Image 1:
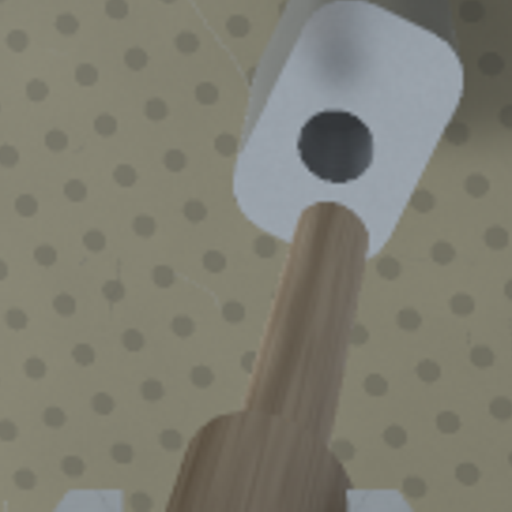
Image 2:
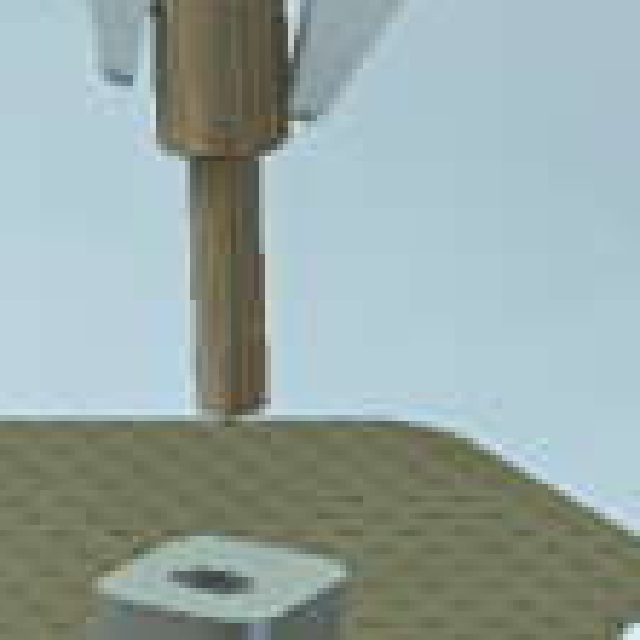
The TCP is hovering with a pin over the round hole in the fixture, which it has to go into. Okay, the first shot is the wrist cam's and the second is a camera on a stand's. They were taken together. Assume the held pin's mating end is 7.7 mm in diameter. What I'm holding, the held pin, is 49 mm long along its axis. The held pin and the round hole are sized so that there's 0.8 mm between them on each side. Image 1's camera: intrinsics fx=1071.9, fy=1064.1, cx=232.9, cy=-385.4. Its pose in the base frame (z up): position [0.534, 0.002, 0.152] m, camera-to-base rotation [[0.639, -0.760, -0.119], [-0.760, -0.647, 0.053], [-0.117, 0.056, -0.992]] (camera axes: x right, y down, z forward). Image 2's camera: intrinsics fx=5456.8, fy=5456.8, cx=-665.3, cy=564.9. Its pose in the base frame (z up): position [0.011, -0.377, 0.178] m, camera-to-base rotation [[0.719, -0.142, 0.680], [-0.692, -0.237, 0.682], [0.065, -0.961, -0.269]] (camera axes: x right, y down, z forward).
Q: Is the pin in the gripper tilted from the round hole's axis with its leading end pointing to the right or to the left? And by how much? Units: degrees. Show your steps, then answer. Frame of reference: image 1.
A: Leading end at (332, 236)
30 mm back along its center line: (266, 500)
If it were straight, that would be at (322, 485)
The difference has a component of 55.5 px to the left
At about 13.19 px/mm, that's 55.5 / 13.19 = 4.2 mm
Its tail end leans asin(4.2 / 30) = 8° that way, so its leading end points to the right
Answer: Right, 8 deg

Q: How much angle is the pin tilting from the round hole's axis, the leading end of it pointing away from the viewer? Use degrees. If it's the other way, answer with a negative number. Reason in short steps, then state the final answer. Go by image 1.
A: If it were straight, the pin would be seen about 33° from end-on
It's seen about 38° from end-on
Its tail end leans 38 - 33 = 5° away from the viewer, so its leading end points toward the viewer
Answer: -5
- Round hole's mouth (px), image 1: (336, 146)
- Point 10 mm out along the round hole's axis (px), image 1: (334, 195)
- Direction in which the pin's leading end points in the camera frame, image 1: [0.26, -0.12, 0.96]
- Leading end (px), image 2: (232, 405)
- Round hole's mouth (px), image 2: (212, 580)
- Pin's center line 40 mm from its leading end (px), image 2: (219, 40)
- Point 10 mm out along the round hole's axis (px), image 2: (223, 491)
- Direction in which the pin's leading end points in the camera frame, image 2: [0.09, 0.94, 0.32]
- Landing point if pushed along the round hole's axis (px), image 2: (212, 577)
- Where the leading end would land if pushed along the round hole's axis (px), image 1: (336, 136)

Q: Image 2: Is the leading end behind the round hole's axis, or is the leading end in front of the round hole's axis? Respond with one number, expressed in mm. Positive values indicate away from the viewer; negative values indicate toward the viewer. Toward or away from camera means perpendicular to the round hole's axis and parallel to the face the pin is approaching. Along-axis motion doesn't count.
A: 1.2
